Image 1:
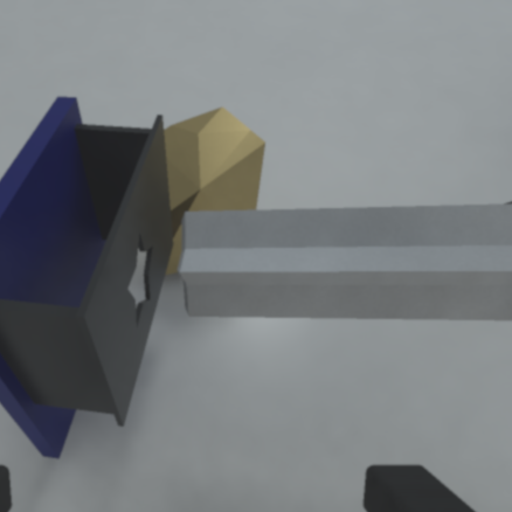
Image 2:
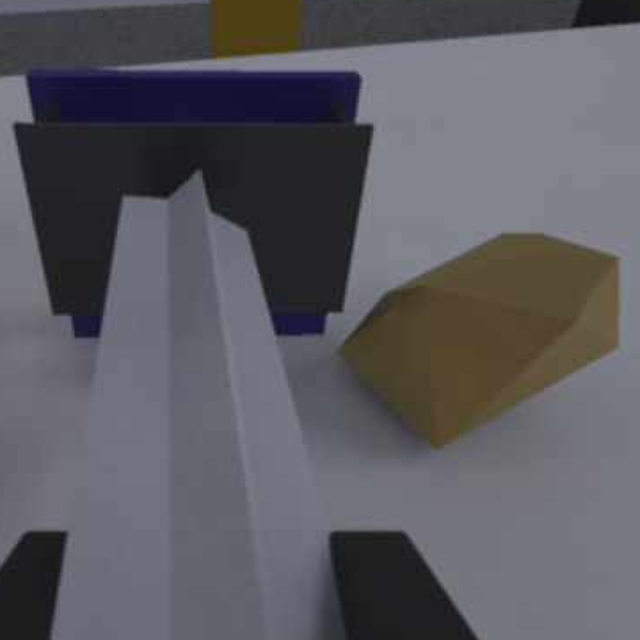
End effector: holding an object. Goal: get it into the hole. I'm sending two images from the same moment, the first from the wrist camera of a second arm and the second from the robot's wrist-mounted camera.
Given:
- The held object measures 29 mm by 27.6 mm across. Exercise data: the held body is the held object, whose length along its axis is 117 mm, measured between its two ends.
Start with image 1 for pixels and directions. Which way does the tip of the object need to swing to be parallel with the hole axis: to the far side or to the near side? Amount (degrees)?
Near side, 2°
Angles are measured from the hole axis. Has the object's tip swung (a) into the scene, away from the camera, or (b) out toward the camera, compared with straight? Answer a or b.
a
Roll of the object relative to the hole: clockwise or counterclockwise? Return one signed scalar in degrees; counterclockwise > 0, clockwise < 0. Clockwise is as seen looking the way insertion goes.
0
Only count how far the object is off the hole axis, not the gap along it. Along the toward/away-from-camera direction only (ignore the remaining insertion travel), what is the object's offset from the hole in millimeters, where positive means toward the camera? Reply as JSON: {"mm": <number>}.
{"mm": 7.2}
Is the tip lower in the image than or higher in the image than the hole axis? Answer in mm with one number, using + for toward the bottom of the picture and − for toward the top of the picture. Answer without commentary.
-5.9
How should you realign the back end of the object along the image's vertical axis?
Tilt it down
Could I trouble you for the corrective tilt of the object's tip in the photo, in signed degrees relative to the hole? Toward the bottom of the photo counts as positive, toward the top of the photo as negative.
-6°
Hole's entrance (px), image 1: (142, 279)
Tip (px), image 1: (186, 263)
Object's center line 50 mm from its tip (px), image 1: (366, 262)
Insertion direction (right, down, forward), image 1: [-0.99, -0.11, 0.10]
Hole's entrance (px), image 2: (186, 236)
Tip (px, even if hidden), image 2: (180, 230)
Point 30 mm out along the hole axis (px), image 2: (184, 302)
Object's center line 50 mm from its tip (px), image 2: (186, 348)
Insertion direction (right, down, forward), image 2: [-0.04, -0.66, 0.75]
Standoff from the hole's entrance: 14.4 mm
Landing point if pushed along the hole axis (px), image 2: (181, 202)
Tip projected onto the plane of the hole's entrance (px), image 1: (137, 259)
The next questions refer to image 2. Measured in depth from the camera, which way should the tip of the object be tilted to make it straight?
Toward the camera
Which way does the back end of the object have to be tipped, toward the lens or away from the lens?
Away from the lens
